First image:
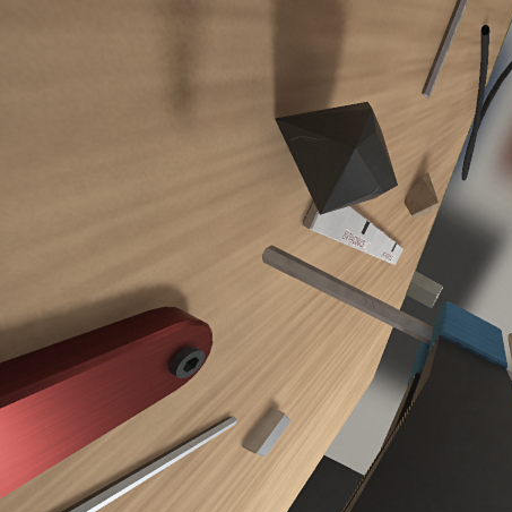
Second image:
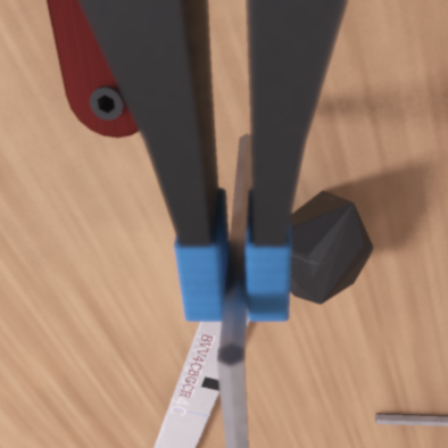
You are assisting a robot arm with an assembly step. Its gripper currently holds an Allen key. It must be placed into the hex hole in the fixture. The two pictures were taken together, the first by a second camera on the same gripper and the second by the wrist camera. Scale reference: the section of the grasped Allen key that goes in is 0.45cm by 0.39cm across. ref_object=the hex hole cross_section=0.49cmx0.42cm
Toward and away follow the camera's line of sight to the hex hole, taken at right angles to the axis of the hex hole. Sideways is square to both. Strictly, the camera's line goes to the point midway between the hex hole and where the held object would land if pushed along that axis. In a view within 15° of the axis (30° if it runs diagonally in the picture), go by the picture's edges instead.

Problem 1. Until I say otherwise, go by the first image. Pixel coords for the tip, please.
(266, 253)
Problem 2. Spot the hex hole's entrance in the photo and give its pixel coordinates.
(191, 364)
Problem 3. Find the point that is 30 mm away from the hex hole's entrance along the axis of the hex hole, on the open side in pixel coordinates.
(294, 417)
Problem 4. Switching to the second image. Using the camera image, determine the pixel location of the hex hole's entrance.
(106, 104)
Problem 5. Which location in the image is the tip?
(247, 141)
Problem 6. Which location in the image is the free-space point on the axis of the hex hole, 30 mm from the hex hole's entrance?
(75, 141)
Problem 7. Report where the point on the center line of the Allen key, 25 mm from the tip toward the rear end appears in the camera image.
(243, 194)
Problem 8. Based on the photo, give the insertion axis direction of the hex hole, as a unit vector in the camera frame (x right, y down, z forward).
[-0.04, -0.53, 0.85]
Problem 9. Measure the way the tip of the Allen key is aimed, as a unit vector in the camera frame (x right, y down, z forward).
[0.00, -0.65, 0.76]
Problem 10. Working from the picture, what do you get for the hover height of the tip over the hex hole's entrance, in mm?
9.1 mm
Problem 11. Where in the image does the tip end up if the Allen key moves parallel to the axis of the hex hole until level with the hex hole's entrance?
(246, 130)
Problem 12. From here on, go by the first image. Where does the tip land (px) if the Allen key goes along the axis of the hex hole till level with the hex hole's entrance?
(230, 233)
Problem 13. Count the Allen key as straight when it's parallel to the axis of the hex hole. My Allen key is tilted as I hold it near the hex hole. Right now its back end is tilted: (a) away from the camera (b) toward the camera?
a
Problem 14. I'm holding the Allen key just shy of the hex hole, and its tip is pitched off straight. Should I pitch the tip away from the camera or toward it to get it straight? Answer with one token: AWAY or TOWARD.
AWAY
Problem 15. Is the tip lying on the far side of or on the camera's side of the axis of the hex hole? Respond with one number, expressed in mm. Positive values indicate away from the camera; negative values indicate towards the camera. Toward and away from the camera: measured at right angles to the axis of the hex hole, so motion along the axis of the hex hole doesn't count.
-19.0
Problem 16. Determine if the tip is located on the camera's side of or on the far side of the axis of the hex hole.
Camera's side
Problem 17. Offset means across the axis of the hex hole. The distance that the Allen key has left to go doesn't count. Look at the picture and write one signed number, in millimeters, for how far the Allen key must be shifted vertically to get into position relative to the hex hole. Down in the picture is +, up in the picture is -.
+31.7 mm
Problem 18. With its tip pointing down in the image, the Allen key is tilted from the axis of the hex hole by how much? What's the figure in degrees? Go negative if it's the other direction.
+4.0
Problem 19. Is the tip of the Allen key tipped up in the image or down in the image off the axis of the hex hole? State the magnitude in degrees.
Down, 4.0 degrees
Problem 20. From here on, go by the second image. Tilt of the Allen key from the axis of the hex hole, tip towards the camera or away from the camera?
Towards
